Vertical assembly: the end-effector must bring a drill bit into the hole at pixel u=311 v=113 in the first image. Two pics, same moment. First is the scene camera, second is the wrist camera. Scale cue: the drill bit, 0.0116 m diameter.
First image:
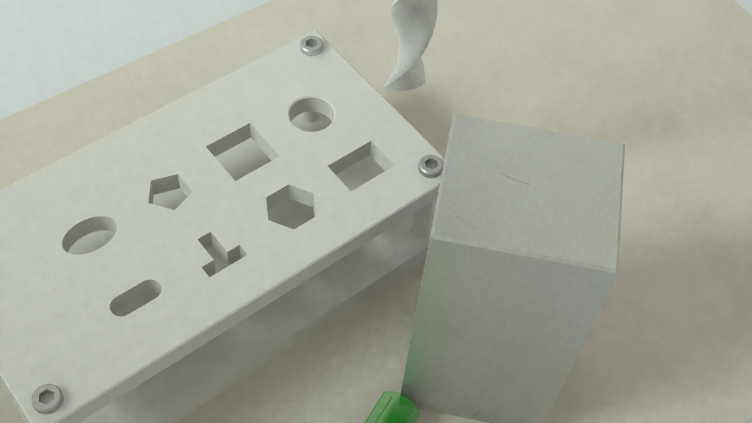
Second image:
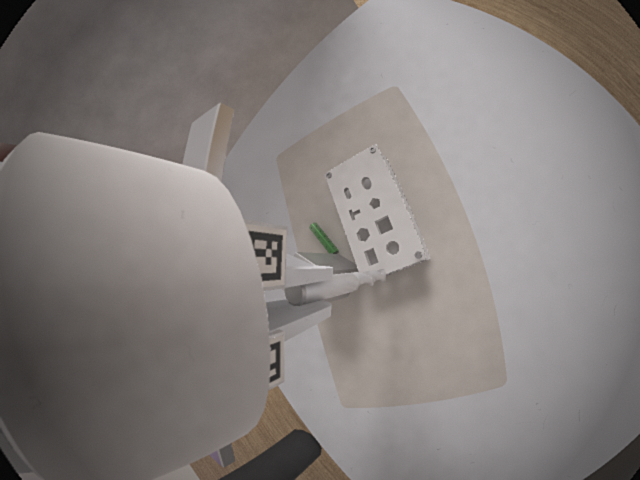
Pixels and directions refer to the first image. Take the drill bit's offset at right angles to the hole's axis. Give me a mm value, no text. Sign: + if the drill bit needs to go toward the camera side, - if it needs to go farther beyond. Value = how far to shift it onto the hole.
3.1

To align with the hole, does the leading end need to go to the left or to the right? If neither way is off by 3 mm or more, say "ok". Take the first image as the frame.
left

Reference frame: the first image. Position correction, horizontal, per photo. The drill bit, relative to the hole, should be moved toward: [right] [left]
Left
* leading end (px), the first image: (404, 83)
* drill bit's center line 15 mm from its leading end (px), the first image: (409, 43)
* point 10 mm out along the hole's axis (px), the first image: (312, 88)
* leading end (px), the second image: (383, 275)
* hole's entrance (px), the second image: (392, 248)
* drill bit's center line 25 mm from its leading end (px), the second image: (373, 277)
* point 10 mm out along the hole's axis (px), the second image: (389, 247)
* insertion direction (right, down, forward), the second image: [0.52, 0.04, 0.86]
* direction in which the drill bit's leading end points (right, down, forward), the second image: [0.52, 0.04, 0.86]
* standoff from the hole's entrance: 11.2 mm
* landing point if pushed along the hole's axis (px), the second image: (386, 274)
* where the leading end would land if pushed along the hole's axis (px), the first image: (401, 111)

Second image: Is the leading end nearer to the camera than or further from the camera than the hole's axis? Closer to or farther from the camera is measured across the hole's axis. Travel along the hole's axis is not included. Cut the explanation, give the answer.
further

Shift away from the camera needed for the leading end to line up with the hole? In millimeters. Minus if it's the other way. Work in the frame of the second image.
-5.9
